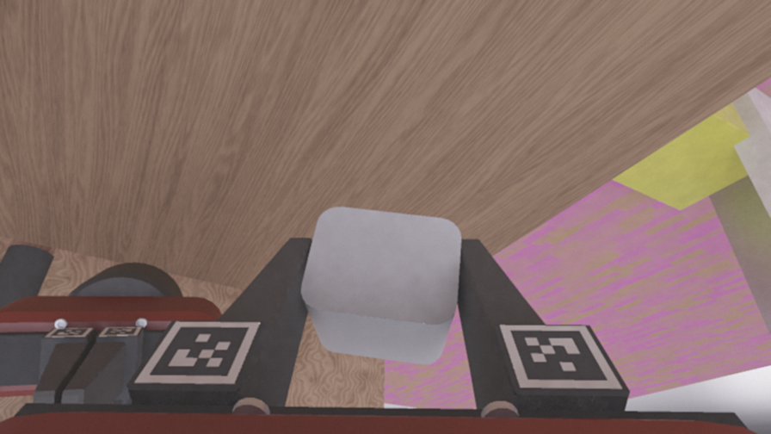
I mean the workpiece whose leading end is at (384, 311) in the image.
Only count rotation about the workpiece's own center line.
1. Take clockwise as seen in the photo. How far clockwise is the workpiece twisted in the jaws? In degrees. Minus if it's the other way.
7
